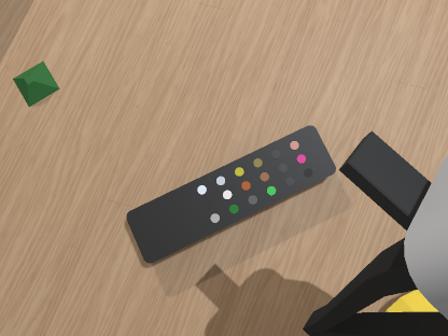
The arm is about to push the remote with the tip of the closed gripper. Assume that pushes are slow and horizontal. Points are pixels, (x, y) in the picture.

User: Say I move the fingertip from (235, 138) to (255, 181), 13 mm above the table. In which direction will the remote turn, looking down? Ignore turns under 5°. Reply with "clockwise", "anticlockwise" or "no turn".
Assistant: clockwise
